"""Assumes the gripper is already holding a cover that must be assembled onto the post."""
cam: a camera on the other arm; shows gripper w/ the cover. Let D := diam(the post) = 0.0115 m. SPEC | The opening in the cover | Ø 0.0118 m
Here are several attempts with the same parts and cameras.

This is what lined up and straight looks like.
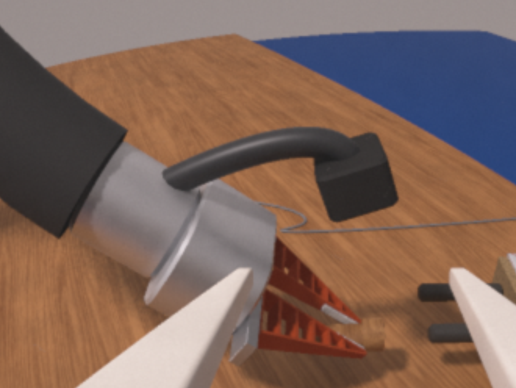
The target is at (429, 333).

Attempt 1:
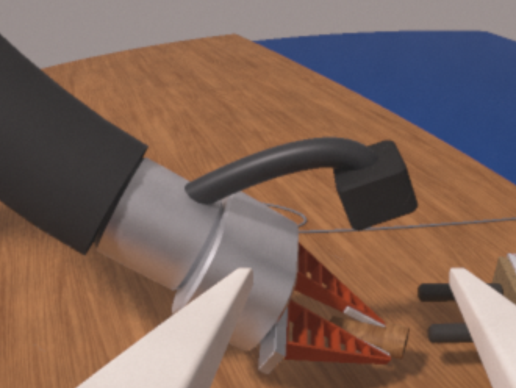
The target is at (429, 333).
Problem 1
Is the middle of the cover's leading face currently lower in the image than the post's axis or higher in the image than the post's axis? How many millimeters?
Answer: lower, 5 mm
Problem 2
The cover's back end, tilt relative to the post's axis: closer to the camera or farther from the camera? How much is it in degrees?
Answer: farther, 15 degrees
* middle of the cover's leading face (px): (405, 343)
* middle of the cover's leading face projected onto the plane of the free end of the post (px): (429, 343)
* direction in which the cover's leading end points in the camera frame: [0.96, 0.22, -0.20]

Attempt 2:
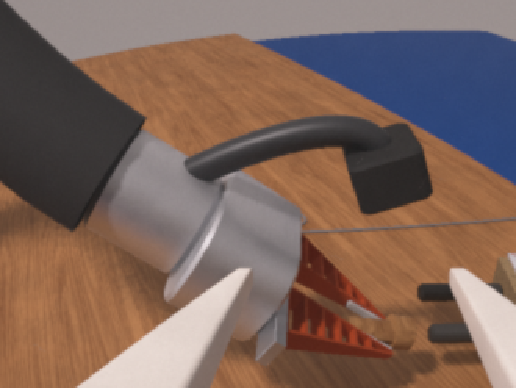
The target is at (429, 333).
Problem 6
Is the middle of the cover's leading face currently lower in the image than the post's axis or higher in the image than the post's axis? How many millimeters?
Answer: 0 mm
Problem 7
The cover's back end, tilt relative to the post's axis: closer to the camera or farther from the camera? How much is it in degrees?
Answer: closer, 19 degrees
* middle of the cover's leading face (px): (408, 333)
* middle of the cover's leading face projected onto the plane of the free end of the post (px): (431, 333)
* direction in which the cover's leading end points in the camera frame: [0.92, 0.14, 0.38]

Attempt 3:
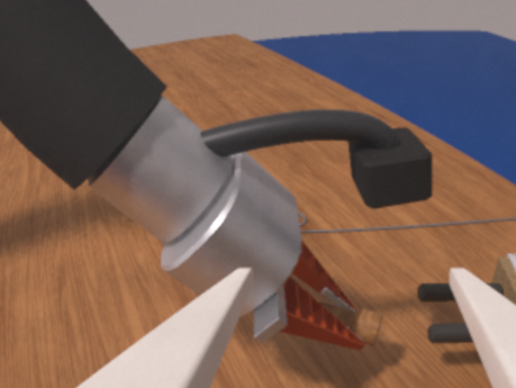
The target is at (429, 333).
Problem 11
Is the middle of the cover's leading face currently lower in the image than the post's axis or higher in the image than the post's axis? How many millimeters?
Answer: higher, 2 mm
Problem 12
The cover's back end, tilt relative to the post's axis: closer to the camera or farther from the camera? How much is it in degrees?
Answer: farther, 9 degrees
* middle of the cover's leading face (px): (378, 330)
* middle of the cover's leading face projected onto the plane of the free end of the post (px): (428, 329)
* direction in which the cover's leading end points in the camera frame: [0.95, 0.29, -0.10]

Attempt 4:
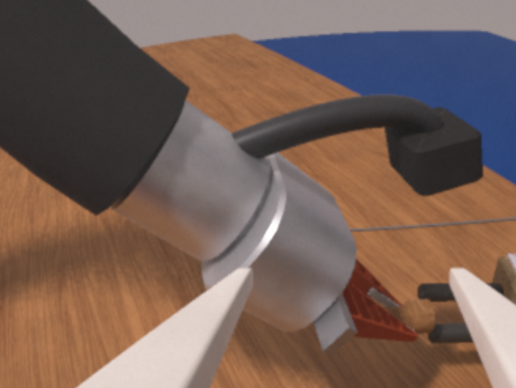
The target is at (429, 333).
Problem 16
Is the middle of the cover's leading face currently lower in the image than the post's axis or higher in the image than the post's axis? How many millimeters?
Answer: higher, 10 mm
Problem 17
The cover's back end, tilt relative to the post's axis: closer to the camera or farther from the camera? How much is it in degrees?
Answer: closer, 13 degrees
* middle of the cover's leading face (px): (427, 316)
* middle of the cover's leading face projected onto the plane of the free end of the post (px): (433, 316)
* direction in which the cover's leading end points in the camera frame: [0.95, -0.04, 0.30]

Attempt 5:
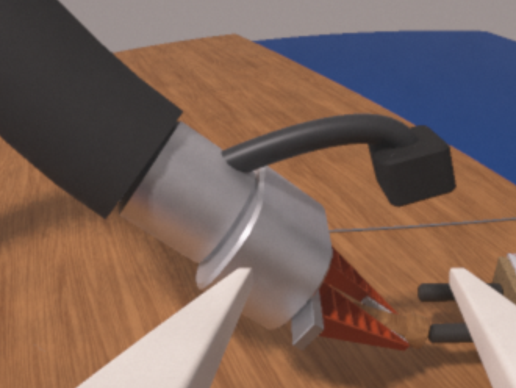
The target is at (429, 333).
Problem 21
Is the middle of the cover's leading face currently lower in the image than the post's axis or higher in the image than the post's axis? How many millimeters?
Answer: 0 mm
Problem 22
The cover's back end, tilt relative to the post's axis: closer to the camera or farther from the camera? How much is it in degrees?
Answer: closer, 8 degrees
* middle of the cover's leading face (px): (422, 333)
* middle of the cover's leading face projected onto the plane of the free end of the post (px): (428, 333)
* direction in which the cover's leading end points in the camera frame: [0.94, 0.30, 0.18]

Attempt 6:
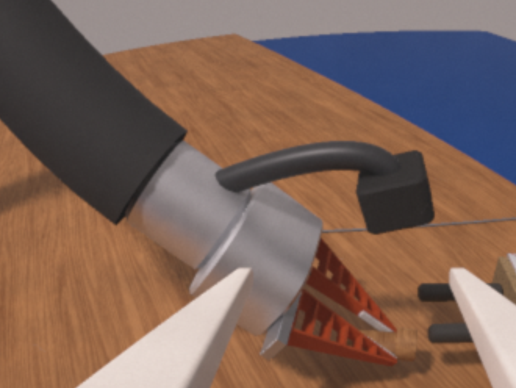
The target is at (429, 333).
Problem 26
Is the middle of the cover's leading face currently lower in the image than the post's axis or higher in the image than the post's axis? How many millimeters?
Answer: lower, 7 mm
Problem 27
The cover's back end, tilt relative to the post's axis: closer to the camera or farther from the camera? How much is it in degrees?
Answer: farther, 7 degrees
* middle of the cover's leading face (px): (415, 345)
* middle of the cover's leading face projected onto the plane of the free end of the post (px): (426, 345)
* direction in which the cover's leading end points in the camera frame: [0.99, 0.10, -0.05]

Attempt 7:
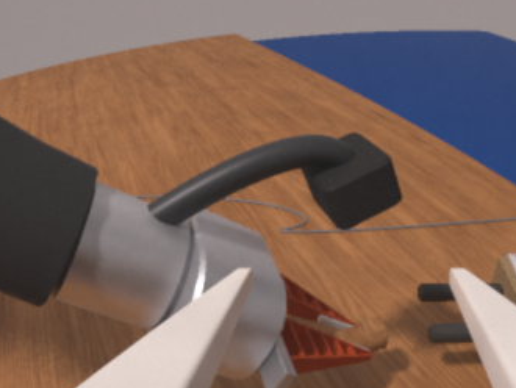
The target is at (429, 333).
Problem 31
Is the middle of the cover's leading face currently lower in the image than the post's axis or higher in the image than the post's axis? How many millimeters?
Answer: higher, 1 mm
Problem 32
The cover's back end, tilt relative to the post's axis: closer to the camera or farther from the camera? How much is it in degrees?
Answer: closer, 12 degrees
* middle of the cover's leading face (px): (381, 332)
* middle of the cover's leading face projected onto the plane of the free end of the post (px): (429, 331)
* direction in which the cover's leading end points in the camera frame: [0.93, -0.20, 0.30]
